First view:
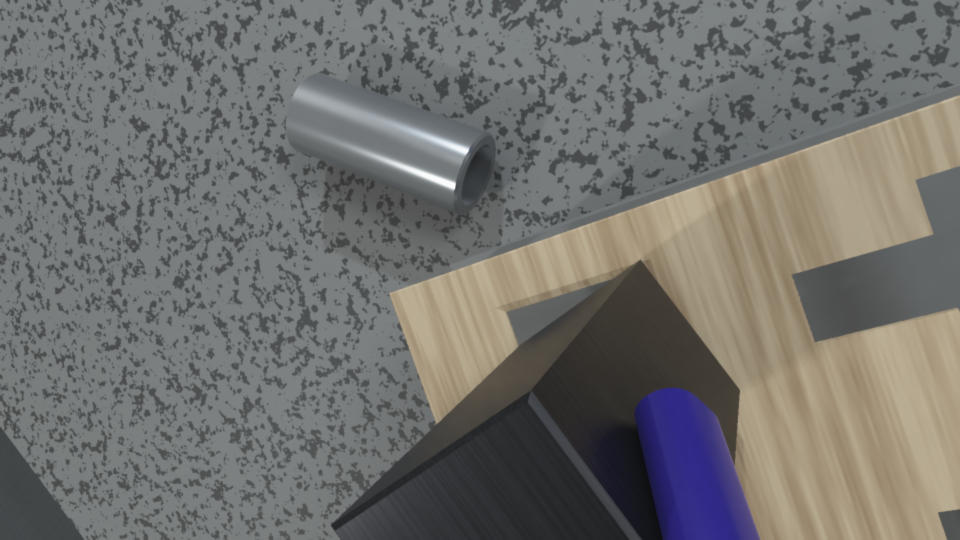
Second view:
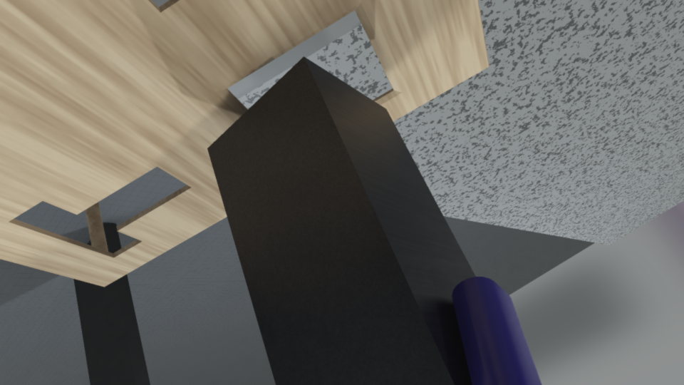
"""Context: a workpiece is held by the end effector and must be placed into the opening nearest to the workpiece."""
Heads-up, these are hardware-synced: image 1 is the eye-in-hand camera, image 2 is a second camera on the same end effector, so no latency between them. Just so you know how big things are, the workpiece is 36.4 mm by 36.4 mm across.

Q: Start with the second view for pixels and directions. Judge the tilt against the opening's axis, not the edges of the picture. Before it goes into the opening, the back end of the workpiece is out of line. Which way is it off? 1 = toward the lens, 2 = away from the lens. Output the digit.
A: 1

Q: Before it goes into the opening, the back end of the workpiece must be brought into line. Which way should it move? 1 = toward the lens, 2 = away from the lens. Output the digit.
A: 2

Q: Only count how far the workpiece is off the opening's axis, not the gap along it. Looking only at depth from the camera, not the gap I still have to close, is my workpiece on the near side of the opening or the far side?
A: It's on the far side.

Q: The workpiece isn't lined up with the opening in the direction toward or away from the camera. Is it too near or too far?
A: Too far

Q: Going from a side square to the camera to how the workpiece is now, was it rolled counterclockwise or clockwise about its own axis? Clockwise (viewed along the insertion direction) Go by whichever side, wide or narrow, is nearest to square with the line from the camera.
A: counterclockwise

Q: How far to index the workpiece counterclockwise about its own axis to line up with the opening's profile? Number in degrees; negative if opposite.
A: -18

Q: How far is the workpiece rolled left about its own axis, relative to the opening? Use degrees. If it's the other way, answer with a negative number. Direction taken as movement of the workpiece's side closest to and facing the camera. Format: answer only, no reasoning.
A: 18

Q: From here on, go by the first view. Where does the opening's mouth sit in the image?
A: (597, 363)

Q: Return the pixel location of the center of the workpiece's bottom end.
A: (625, 365)

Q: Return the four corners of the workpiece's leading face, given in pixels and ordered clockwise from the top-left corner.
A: (525, 344), (640, 263), (734, 387), (611, 460)

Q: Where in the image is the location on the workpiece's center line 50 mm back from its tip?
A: (577, 453)

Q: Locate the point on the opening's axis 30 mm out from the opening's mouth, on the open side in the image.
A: (564, 403)

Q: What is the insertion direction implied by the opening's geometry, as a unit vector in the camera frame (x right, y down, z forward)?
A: [0.37, -0.16, 0.91]

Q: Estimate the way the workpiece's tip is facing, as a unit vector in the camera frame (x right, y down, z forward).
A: [0.34, -0.19, 0.92]

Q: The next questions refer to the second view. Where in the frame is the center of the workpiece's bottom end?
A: (300, 125)

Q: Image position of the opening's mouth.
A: (318, 92)

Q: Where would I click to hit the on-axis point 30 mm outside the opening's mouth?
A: (360, 176)

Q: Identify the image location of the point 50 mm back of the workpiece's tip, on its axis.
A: (366, 286)

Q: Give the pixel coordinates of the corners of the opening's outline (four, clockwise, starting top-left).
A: (227, 91), (356, 12), (395, 92), (290, 153)

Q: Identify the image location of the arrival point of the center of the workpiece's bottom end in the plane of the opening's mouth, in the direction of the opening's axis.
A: (291, 106)

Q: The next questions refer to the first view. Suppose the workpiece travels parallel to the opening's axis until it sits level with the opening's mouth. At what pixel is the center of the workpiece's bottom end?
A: (631, 357)

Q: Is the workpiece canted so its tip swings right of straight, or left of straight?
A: Left
